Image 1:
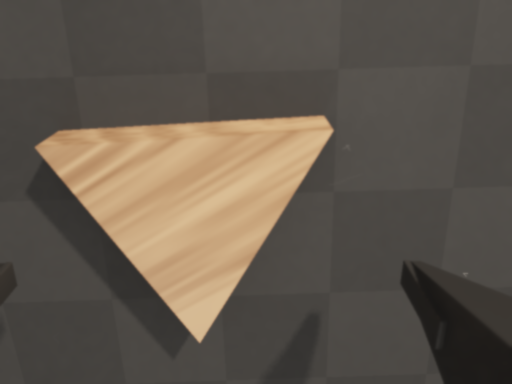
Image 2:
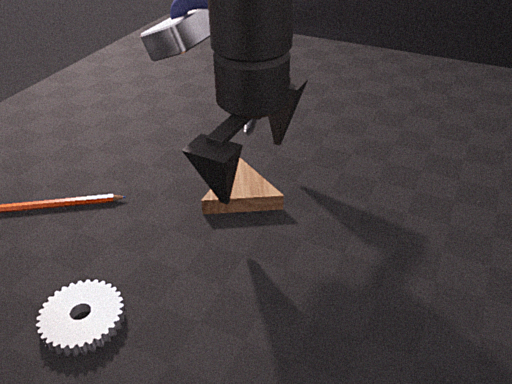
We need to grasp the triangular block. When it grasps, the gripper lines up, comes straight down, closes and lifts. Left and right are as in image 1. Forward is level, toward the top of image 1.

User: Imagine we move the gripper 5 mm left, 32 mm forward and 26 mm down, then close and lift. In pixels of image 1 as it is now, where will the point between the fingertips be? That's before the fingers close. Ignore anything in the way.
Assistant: (193, 126)

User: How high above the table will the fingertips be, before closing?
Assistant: 3 mm

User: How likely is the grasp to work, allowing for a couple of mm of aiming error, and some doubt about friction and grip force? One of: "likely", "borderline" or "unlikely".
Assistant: likely

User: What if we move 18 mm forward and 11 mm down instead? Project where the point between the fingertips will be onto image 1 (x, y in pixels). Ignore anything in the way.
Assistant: (210, 190)

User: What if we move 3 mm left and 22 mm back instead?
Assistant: (202, 341)

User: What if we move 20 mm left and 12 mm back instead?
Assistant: (133, 311)

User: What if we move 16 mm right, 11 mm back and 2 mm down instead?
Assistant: (270, 303)

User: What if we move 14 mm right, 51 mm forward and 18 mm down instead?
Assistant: (262, 58)
